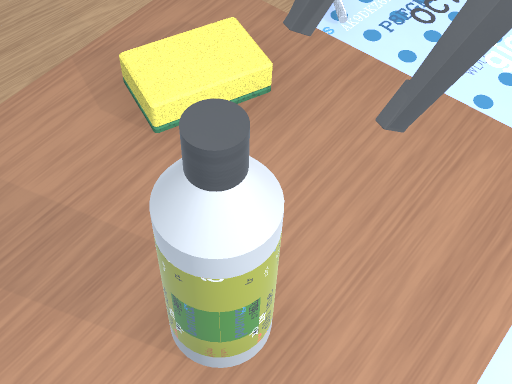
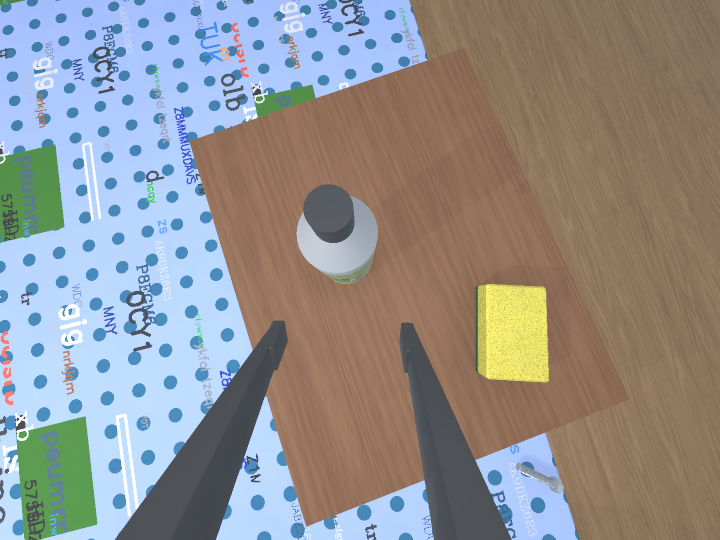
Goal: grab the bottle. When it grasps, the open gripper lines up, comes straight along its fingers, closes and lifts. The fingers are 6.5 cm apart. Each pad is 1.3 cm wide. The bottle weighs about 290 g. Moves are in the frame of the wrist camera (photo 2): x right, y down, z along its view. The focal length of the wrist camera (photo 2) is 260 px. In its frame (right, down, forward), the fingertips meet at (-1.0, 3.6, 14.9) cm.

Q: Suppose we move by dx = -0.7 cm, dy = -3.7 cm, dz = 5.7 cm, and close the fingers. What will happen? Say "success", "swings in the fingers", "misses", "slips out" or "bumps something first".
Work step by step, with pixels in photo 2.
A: Open fingertips: (298, 267) and (380, 268)
Their height above the table: 10.8 cm
Way in: clear.
The fingers overlap it by 1.5 cm from their tips.
They meet a corner or a slope.
That's too steep for friction to hold.
Answer: slips out

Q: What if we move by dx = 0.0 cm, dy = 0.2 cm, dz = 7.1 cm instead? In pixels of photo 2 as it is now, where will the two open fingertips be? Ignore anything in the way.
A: (310, 313) and (387, 314)

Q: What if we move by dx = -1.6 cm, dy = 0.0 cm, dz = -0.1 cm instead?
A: (259, 331) and (372, 333)

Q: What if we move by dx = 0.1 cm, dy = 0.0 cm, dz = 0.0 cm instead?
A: (288, 331) and (402, 333)

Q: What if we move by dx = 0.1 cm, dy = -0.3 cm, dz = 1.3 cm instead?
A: (294, 321) and (398, 323)
